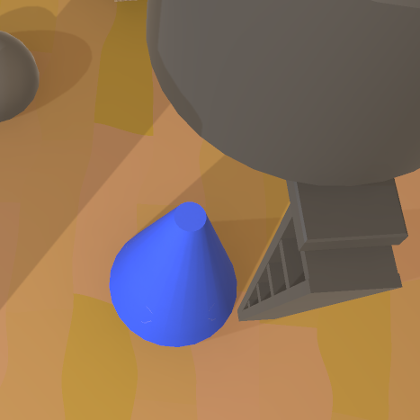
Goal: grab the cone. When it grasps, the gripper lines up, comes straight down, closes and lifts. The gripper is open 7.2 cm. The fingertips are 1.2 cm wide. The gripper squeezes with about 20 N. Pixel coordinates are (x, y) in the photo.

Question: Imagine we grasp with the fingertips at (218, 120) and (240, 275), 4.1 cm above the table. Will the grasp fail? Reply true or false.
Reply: true
